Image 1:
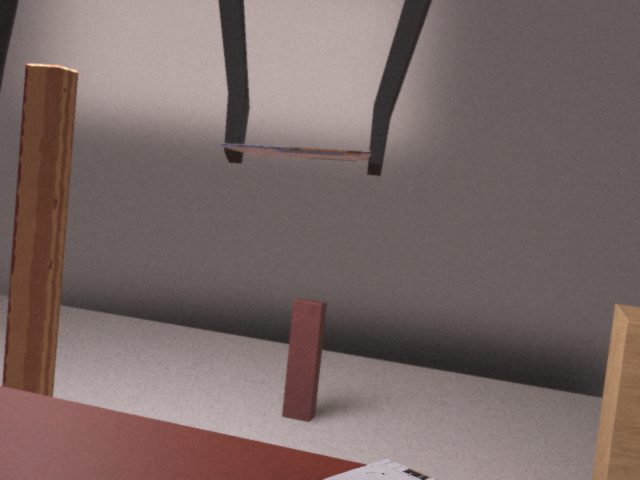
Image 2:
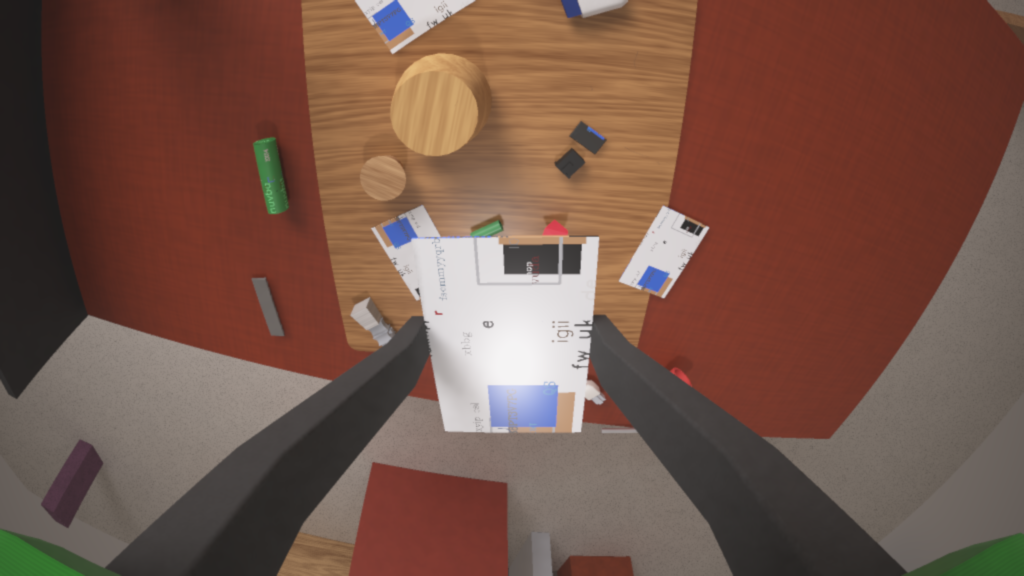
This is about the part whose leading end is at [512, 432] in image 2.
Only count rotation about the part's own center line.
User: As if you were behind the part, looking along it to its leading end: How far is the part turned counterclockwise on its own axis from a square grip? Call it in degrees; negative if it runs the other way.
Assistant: -1.8
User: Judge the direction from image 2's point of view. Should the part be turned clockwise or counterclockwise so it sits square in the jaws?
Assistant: Counterclockwise
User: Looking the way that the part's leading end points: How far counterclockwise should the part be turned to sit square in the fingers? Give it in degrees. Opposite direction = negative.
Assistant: 1.8
